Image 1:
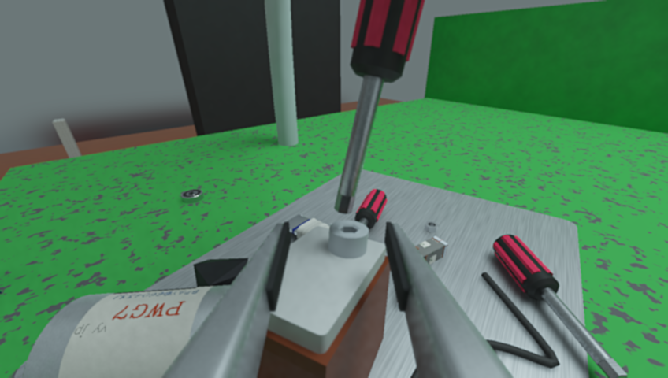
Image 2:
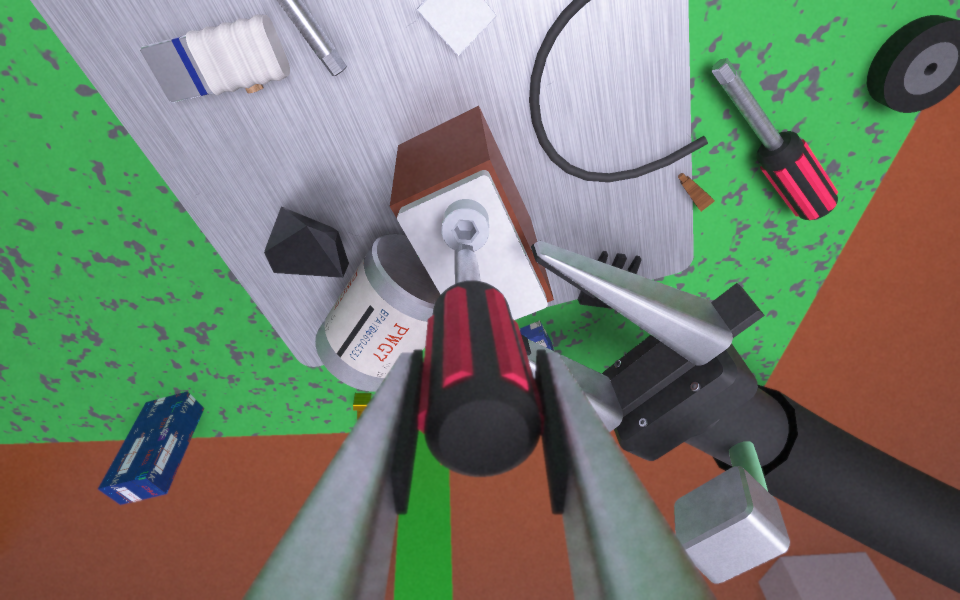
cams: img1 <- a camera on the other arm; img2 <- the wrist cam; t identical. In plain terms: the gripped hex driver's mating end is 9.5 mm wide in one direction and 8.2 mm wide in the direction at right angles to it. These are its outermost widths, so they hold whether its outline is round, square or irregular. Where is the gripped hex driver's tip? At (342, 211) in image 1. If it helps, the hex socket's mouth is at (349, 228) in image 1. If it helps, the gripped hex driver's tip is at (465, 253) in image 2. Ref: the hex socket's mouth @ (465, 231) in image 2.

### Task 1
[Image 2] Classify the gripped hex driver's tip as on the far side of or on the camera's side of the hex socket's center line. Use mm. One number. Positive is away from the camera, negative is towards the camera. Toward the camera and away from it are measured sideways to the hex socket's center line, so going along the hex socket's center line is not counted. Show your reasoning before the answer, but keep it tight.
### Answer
Image 2: tip at (465, 253), hex socket at (465, 231)
Image 1: tip at (342, 211), hex socket at (349, 228)
Let g be the gap along the axis, d the offset away from image 2's camera, and s the offset to the right in image 2
s ≈ 0.4 mm
In image 2 it looks 9.3 mm out along the axis: 0.39 g + 0.92 d = 9.3
In image 1 it looks 8.2 mm out along the axis: 0.9 g - 0.28 d - 0.34 s = 8.2
Solving: g = 11.0 mm, d = 5.5 mm
Answer: 5.5
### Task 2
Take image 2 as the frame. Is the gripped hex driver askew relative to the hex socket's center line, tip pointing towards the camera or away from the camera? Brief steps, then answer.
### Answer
Tip at (465, 253)
50 mm back along its center line: (469, 295)
If it were straight, that would be at (461, 315)
The difference has a component of 19.3 px towards the camera
At about 2.49 px/mm, that's 19.3 / 2.49 = 7.8 mm
Its back end leans asin(7.8 / 50) = 9° that way, so its tip points away from the camera
Answer: away
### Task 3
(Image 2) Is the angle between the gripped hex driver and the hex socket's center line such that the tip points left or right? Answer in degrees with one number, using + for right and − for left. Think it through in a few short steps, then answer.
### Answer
Tip at (465, 253)
50 mm back along its center line: (469, 295)
If it were straight, that would be at (461, 315)
The difference has a component of 6.6 px right
At about 2.91 px/mm, that's 6.6 / 2.91 = 2.3 mm
Its back end leans asin(2.3 / 50) = 3° that way, so its tip points left
Answer: -3
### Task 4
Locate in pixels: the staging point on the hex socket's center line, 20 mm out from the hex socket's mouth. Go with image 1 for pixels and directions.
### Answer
(351, 193)
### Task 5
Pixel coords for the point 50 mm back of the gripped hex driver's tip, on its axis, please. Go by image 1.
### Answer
(365, 113)
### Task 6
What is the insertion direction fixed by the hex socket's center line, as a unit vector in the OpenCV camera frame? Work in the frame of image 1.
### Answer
[-0.06, 0.94, 0.33]
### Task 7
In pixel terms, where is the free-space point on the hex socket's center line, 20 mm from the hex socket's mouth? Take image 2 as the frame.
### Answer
(464, 250)
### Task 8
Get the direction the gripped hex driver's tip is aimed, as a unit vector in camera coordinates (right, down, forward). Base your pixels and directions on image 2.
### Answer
[-0.06, -0.37, 0.93]
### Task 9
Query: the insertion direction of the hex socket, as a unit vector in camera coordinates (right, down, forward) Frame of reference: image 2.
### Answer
[0.00, -0.51, 0.86]
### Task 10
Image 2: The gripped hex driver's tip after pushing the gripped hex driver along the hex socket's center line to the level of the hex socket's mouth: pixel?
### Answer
(465, 242)
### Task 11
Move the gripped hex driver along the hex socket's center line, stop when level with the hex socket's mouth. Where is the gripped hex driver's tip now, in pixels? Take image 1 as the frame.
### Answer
(341, 230)
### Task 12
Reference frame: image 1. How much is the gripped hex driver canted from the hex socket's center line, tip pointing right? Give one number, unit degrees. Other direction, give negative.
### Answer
-9
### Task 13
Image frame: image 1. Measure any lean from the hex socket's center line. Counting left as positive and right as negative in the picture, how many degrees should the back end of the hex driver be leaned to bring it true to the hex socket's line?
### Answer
9°
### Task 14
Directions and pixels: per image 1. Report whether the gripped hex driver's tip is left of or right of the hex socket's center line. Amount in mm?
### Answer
left, 4.0 mm
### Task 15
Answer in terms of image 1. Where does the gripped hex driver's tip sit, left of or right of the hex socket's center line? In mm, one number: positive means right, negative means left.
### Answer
-4.0
